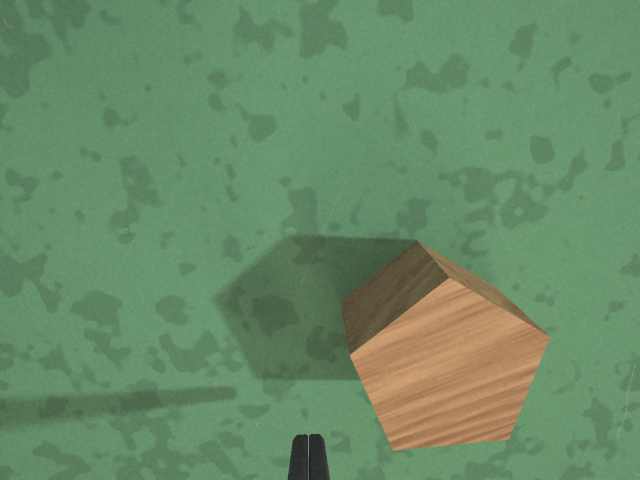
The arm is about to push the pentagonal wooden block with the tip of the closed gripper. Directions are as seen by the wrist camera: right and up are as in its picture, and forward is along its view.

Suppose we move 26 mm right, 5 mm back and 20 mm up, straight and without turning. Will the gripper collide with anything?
Yes
